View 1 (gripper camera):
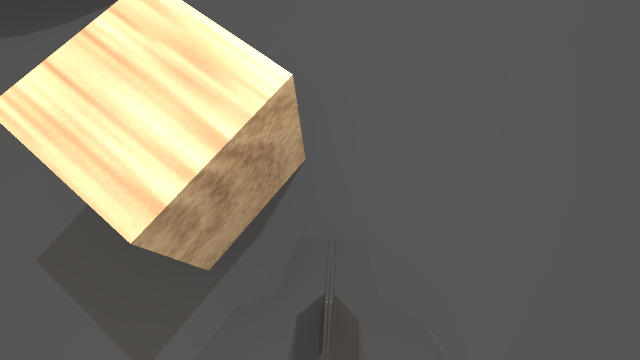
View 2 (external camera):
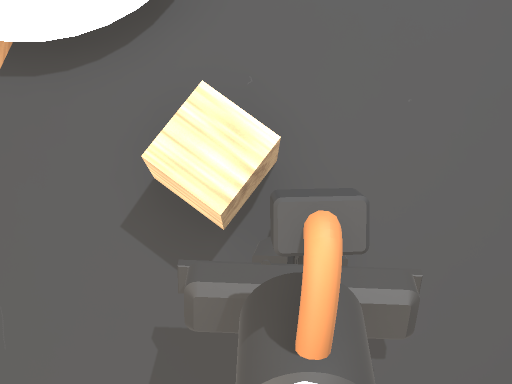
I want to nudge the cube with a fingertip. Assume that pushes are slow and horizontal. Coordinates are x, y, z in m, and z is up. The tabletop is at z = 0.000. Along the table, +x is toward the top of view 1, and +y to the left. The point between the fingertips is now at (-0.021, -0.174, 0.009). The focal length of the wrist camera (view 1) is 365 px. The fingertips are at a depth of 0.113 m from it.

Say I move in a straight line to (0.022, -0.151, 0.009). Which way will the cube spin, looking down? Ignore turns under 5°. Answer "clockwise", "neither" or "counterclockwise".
counterclockwise

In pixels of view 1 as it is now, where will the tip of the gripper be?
(263, 141)

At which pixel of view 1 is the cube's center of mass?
(181, 139)
